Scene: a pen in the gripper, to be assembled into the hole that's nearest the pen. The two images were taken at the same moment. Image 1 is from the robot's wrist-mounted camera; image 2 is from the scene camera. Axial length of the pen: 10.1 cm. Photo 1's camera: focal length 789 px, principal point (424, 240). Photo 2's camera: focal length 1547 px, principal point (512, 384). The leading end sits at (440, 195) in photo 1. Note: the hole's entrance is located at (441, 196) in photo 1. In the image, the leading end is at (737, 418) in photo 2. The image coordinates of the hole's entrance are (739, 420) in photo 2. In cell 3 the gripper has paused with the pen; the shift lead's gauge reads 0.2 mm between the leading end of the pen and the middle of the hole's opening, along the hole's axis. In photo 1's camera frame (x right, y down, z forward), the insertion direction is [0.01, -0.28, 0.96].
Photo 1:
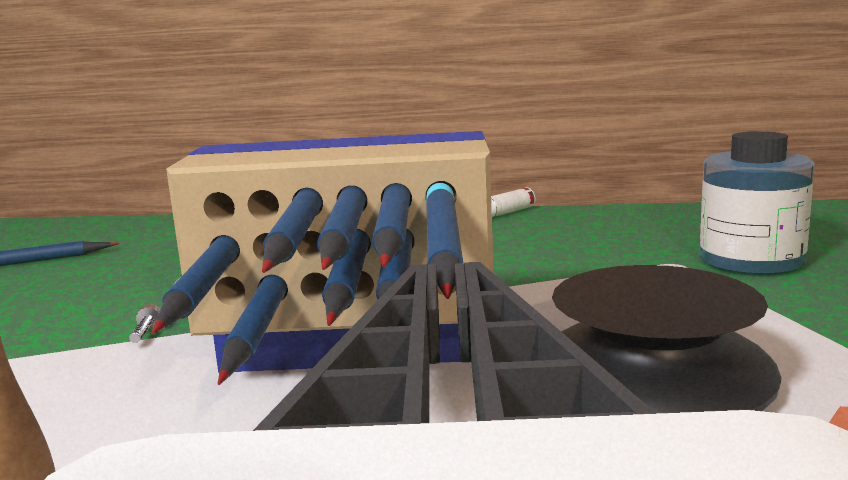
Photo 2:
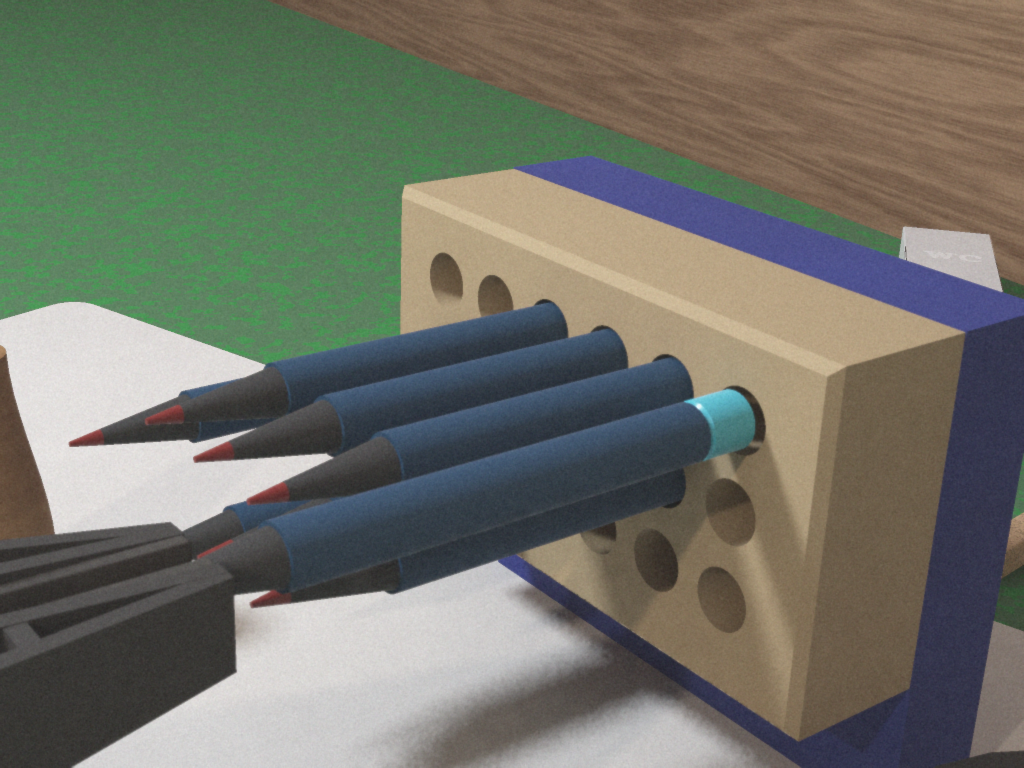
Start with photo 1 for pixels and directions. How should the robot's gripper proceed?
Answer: It's lined up and straight, so guide it straight in.

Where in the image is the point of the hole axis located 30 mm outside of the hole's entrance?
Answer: (442, 218)

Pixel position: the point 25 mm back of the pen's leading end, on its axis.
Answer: (441, 213)

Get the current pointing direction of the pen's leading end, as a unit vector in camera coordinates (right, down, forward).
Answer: [0.00, -0.28, 0.96]

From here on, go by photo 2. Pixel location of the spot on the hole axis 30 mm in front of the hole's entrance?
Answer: (587, 465)

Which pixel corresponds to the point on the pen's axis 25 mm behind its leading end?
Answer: (612, 455)

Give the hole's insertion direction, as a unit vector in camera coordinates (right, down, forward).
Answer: [0.80, -0.20, 0.57]

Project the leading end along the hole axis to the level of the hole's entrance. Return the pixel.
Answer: (738, 417)

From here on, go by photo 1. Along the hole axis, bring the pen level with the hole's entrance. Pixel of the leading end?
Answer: (440, 195)

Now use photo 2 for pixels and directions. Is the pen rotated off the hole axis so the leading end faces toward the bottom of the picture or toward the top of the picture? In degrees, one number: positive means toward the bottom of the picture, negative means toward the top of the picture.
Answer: -0.2
